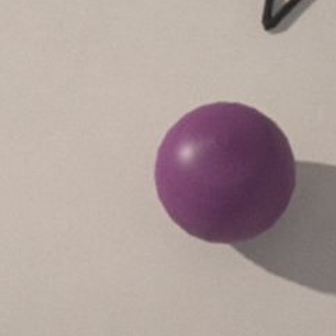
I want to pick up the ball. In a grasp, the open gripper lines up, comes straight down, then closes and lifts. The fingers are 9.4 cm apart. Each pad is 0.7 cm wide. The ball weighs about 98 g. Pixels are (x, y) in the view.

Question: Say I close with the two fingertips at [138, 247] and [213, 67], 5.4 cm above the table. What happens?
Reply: It slips out of the fingers as they lift.
